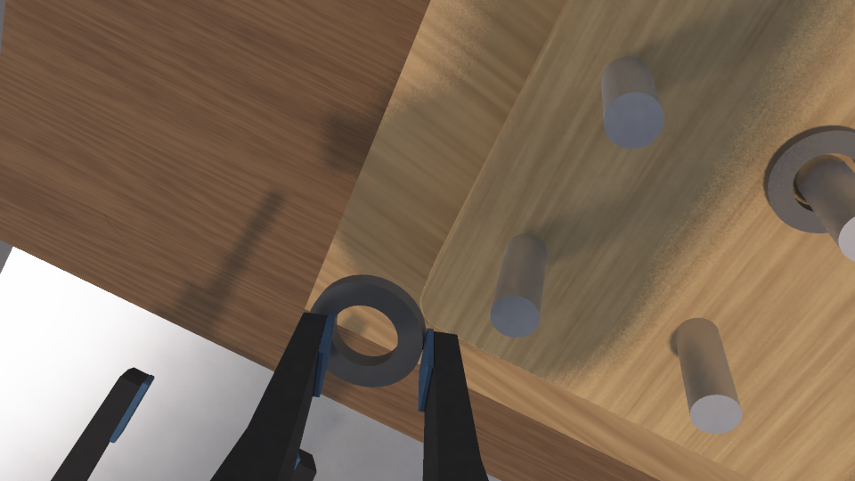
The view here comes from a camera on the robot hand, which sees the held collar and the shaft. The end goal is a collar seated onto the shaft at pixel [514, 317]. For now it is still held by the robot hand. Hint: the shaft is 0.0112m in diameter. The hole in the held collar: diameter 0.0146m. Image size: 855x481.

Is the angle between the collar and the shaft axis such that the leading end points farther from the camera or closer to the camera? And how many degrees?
farther, 4 deg
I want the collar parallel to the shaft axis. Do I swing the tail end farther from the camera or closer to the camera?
farther
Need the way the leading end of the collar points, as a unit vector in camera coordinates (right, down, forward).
[0.19, -0.38, 0.91]
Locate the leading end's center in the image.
(369, 327)
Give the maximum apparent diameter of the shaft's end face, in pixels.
50 px
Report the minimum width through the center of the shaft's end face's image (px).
41 px
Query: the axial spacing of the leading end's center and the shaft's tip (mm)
14.2 mm
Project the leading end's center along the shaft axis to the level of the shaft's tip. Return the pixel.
(386, 294)
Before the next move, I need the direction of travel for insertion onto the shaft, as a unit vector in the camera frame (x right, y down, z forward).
[0.20, -0.44, 0.88]
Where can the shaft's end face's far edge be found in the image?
(507, 336)
